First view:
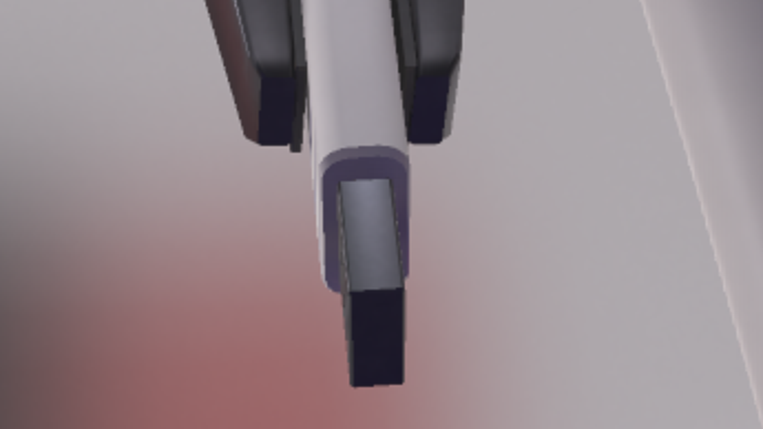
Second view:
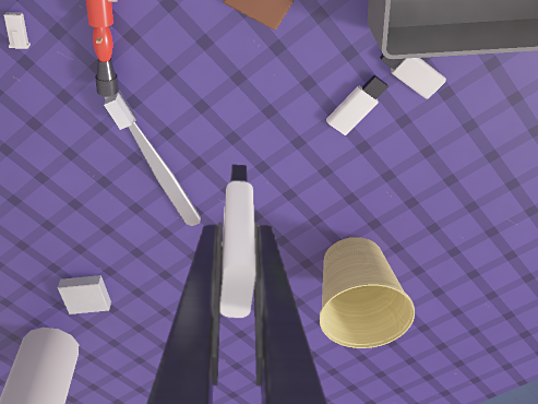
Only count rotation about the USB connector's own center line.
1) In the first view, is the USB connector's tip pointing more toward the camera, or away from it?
Toward
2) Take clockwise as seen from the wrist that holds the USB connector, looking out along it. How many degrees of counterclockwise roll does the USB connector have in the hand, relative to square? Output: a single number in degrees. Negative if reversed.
-5
